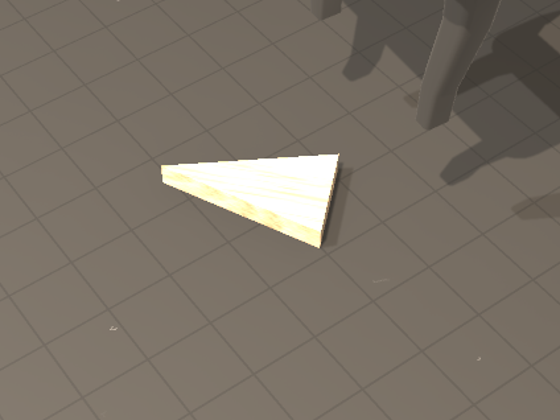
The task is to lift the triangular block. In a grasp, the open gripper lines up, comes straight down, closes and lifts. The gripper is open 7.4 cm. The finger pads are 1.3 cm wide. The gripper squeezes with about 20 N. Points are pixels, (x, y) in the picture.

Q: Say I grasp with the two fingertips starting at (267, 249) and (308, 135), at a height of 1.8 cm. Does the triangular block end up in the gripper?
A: No
